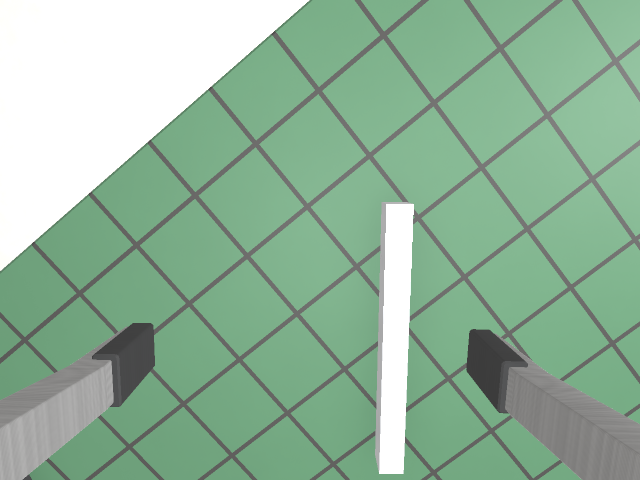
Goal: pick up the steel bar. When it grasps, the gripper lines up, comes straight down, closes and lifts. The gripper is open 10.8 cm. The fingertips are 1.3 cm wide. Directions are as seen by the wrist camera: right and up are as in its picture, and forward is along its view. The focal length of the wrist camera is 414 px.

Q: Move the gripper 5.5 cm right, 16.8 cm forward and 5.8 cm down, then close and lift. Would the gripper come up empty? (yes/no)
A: no
